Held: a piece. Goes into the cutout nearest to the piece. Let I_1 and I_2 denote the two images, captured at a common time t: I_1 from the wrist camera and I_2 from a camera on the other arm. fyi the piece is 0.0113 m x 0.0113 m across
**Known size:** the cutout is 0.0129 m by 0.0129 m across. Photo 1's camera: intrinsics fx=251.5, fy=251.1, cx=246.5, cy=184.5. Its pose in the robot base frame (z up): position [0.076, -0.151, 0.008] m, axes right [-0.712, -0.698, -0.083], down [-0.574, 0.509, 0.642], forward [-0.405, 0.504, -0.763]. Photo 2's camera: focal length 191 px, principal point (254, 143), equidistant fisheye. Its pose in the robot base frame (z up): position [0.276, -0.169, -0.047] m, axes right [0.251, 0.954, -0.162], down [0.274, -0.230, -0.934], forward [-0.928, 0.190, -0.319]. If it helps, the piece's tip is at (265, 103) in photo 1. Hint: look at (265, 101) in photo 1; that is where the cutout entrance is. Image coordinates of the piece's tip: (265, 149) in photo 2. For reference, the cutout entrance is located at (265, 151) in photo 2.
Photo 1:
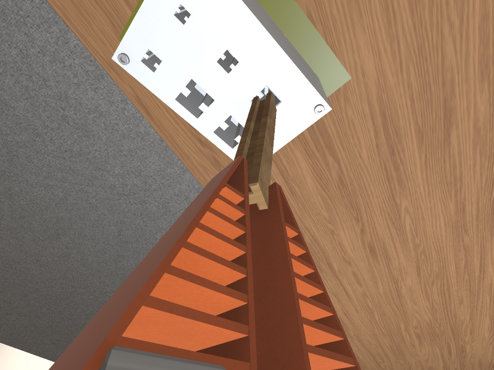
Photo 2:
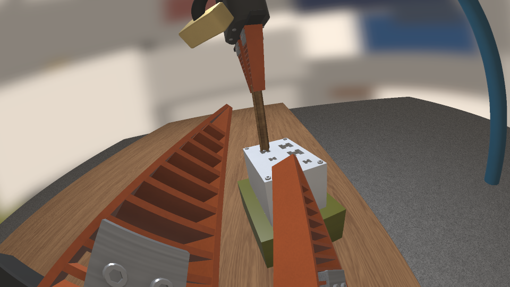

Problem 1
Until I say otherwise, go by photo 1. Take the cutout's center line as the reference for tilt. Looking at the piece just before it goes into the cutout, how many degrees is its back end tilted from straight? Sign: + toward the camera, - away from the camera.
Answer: +2°

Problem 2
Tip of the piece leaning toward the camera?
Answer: No

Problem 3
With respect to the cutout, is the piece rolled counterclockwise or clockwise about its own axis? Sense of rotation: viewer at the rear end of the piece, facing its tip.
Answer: clockwise

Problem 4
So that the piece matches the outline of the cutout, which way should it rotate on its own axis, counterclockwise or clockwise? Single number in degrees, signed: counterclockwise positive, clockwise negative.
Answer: 26

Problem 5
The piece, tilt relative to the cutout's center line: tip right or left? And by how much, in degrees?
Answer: 3 deg right

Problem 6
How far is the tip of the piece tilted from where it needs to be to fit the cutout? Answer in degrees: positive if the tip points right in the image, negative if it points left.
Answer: +3°

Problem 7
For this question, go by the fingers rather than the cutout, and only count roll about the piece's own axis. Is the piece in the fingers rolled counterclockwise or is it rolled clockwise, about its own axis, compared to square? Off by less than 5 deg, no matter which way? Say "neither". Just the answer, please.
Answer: clockwise

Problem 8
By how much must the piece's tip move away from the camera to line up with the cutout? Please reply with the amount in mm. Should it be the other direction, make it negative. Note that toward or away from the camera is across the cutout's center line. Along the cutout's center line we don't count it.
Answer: -0.4

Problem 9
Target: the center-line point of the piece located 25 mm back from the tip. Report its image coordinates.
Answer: (262, 119)

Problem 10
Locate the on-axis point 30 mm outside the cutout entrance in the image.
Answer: (264, 123)

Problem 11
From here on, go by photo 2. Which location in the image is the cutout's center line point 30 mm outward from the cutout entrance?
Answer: (261, 130)

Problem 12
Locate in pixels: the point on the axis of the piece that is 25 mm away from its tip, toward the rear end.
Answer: (262, 132)

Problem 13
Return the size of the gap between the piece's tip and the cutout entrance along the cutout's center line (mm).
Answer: 2.3

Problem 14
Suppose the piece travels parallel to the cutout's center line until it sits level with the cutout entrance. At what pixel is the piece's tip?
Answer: (265, 151)

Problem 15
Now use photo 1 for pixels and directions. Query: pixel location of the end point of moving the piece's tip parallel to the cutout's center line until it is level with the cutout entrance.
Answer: (265, 101)

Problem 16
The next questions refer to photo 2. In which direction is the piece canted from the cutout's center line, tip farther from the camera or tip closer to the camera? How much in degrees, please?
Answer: 3 deg farther

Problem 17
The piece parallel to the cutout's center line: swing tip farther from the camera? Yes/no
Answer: no
